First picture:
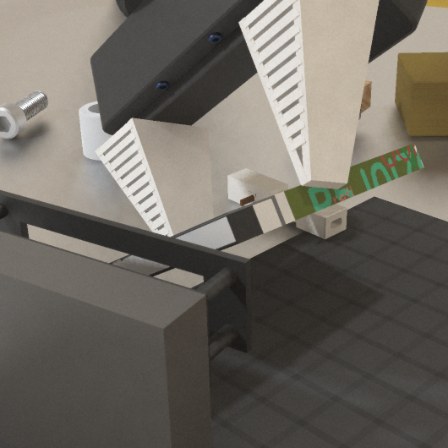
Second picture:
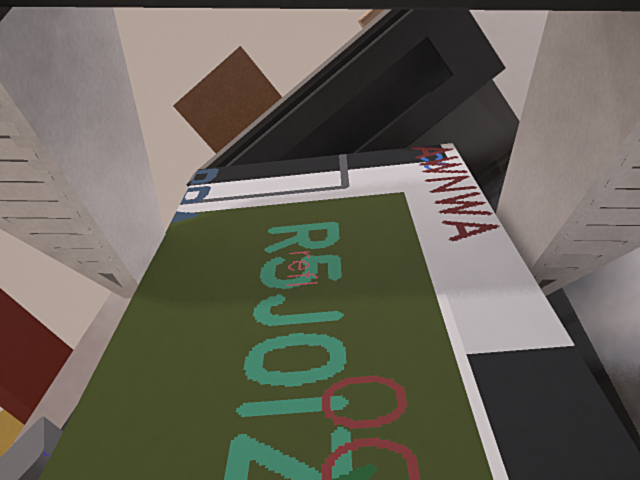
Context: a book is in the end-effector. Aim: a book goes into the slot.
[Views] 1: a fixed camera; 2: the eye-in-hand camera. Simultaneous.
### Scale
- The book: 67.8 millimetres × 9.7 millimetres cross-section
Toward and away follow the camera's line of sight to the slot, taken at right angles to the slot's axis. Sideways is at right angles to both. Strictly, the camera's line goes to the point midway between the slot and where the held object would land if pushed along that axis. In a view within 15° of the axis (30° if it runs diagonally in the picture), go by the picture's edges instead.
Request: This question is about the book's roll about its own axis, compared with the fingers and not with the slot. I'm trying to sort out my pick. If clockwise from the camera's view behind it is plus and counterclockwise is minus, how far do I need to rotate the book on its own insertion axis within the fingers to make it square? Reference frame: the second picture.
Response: 7°
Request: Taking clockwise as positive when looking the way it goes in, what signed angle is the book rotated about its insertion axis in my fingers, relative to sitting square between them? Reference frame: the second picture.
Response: -7°
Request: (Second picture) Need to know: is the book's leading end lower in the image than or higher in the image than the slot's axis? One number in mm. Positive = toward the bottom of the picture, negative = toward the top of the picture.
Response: 7.1
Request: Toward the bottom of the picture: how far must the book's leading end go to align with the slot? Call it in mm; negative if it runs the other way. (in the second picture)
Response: -7.1
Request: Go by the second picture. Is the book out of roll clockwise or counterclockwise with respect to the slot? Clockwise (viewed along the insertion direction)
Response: clockwise
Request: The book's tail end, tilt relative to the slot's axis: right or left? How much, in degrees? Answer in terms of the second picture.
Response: left, 4°
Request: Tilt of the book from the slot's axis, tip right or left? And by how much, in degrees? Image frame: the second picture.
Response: right, 4°
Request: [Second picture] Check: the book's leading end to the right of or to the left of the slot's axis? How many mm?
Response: left, 5.5 mm
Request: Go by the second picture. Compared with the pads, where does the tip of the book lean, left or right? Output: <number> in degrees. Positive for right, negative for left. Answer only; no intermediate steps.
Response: -1
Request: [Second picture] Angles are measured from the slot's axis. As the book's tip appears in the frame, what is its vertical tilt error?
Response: Tip tilted up
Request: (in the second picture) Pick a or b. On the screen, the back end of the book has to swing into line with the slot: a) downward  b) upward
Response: b
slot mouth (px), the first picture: (113,262)
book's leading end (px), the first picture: (163,256)
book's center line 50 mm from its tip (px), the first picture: (264,216)
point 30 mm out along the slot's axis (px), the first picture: (170,224)
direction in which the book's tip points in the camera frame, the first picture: [-0.67, 0.28, -0.69]
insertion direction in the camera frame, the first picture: [-0.54, 0.41, -0.73]
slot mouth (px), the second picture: (340,137)
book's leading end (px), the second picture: (325,172)
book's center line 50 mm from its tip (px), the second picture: (326,278)
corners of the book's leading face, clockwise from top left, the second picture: (198,168), (452,142), (451,176), (205,200)
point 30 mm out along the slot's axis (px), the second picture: (353,158)
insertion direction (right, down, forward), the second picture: [-0.07, -0.35, 0.94]
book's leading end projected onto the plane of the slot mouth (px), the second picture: (321,161)
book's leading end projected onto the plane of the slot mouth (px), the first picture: (136,275)
